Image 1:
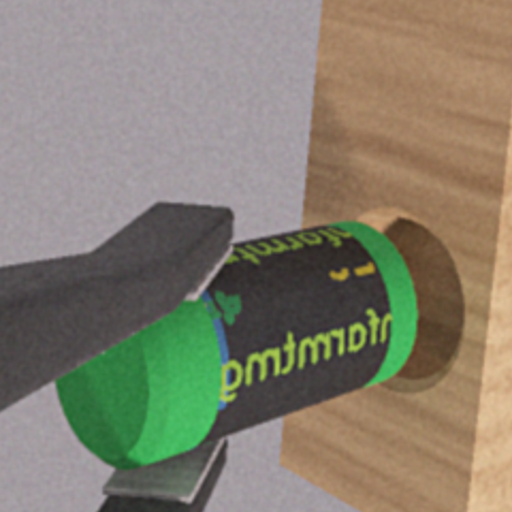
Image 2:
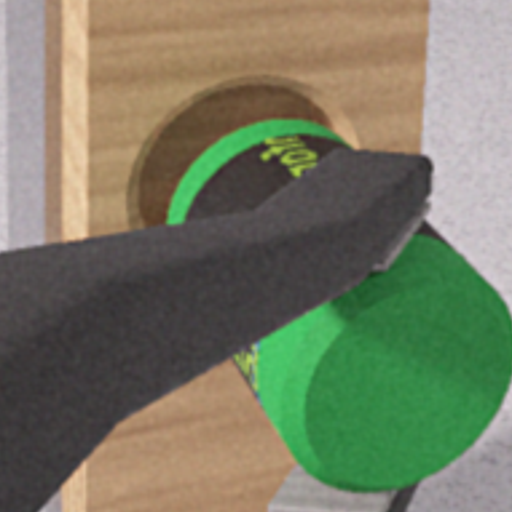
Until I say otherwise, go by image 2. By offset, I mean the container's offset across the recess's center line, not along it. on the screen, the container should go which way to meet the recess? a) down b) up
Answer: b

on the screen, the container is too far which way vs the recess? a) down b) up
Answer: a

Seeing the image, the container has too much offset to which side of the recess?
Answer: The right
